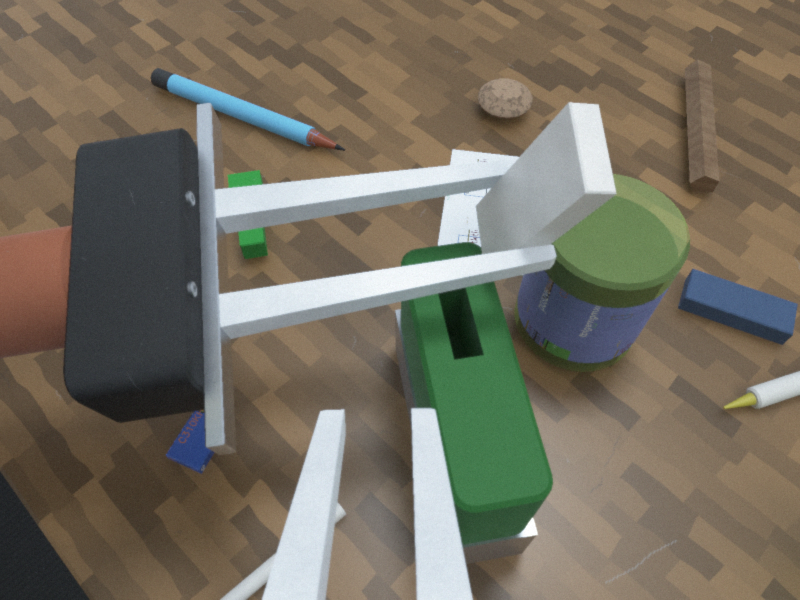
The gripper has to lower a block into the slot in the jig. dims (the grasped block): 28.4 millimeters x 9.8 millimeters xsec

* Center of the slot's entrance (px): [460, 322]
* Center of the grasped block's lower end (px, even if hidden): [491, 241]
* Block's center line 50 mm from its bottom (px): [554, 182]
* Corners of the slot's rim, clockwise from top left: [437, 290], [465, 286], [484, 355], [454, 359]
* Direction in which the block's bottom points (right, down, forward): [-0.26, 0.28, 0.92]
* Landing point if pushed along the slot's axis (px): [489, 251]
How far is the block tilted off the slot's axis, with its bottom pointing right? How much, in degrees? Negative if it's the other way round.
-18
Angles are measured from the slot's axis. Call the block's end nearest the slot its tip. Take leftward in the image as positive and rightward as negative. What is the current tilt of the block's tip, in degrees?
18°
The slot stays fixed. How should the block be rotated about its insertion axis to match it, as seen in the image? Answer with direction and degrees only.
counterclockwise 2 degrees
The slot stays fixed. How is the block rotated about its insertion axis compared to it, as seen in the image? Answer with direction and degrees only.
clockwise 2 degrees
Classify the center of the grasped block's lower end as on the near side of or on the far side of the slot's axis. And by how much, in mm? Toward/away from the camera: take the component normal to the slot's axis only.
Far side, 34 mm
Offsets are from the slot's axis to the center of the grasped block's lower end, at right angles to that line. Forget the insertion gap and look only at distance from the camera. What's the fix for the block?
Move it toward the camera.
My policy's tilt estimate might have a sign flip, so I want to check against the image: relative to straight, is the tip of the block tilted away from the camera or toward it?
The tip is tilted away from the camera.
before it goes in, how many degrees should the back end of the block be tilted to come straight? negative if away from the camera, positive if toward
-11°
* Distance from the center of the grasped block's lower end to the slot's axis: 35 mm
